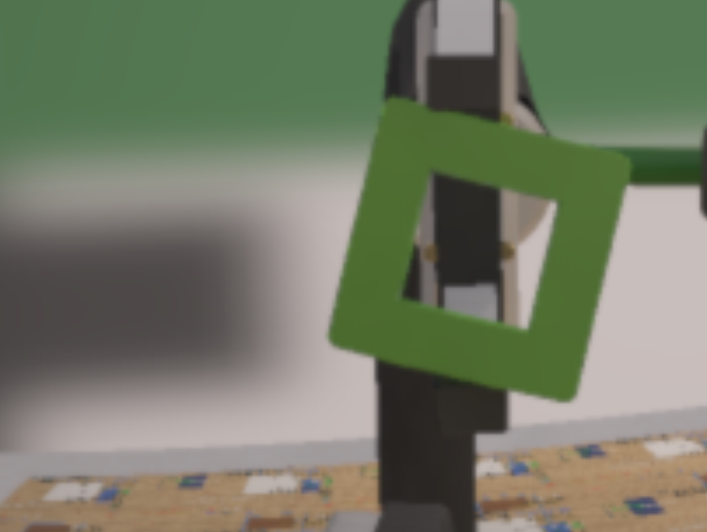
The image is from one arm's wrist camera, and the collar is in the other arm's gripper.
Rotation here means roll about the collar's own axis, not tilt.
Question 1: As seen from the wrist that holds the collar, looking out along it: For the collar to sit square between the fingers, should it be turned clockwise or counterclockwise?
clockwise
